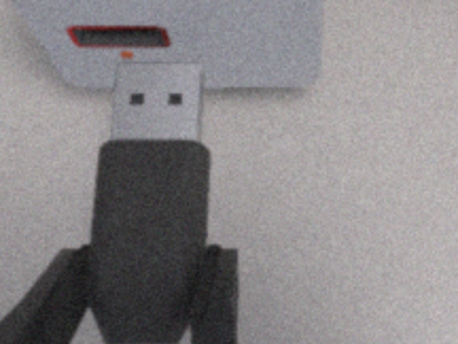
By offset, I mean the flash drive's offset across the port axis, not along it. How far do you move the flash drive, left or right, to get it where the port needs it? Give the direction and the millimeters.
6 mm left
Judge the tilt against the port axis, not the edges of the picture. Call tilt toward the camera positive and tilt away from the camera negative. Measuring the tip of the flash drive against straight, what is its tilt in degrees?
+2°
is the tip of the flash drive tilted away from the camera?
no
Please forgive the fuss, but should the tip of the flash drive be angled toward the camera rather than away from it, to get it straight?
No
